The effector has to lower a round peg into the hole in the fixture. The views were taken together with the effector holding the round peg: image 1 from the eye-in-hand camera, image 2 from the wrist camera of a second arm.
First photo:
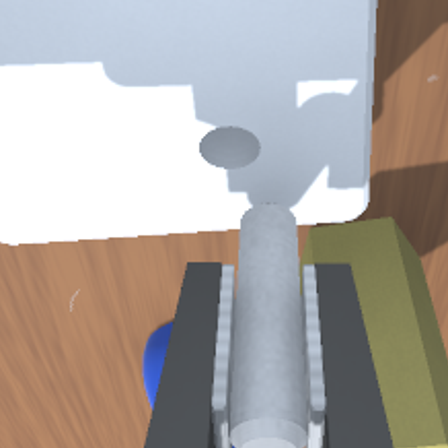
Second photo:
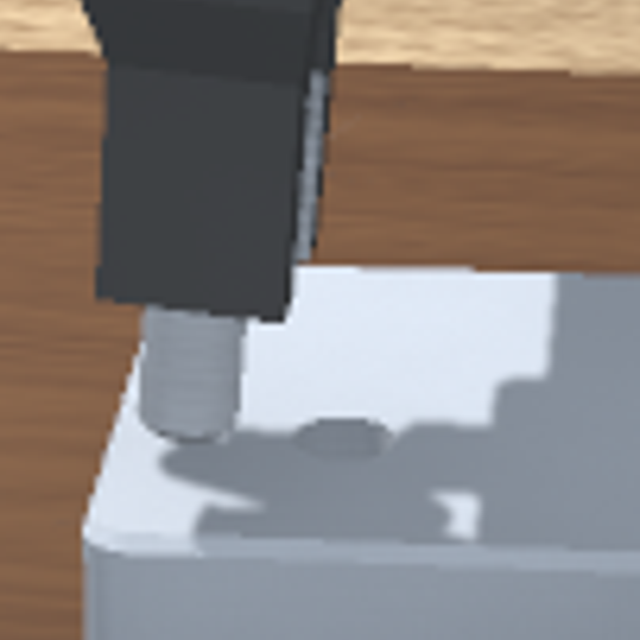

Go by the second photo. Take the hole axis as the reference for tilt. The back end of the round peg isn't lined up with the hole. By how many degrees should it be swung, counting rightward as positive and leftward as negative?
-5°
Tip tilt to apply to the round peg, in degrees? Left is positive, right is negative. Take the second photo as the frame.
-5°
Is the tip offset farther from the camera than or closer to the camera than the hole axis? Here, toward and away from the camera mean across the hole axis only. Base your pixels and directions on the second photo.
closer
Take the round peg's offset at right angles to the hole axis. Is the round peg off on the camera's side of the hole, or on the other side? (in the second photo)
the camera's side
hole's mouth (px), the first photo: (229, 148)
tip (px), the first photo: (268, 216)
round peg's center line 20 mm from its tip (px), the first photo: (268, 326)
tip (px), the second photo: (186, 429)
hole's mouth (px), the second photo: (343, 438)
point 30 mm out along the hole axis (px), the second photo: (346, 152)
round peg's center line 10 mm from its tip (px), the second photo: (194, 333)
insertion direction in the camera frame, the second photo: [0.01, 0.95, 0.32]
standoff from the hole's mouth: 2.8 mm
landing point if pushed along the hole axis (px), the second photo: (187, 455)
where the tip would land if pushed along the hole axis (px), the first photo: (267, 203)
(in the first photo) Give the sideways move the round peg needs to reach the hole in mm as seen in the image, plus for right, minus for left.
-6.6 mm
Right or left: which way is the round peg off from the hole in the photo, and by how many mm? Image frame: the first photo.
Right, 6.6 mm
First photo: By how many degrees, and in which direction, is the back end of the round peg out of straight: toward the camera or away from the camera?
4°, toward the camera
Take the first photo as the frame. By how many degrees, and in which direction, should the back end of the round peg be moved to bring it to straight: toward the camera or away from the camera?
4°, away from the camera
